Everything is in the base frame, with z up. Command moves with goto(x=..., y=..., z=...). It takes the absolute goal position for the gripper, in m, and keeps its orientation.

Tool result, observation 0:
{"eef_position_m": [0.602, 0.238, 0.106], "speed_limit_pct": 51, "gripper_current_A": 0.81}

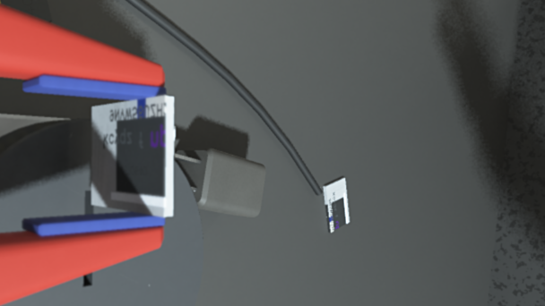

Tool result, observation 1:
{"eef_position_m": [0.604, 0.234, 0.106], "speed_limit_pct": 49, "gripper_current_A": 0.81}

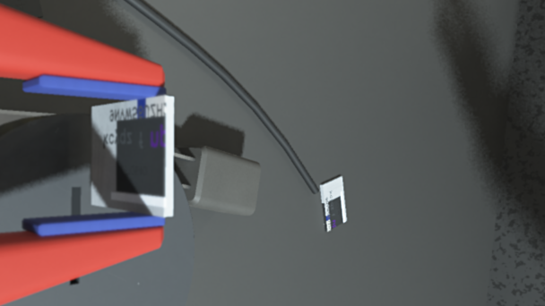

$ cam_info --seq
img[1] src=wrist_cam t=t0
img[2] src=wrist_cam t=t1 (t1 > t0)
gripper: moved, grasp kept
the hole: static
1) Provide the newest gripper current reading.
0.81 A

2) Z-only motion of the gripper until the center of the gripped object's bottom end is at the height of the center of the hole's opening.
goto(x=0.604, y=0.234, z=0.101)

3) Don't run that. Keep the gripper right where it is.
goto(x=0.604, y=0.234, z=0.106)
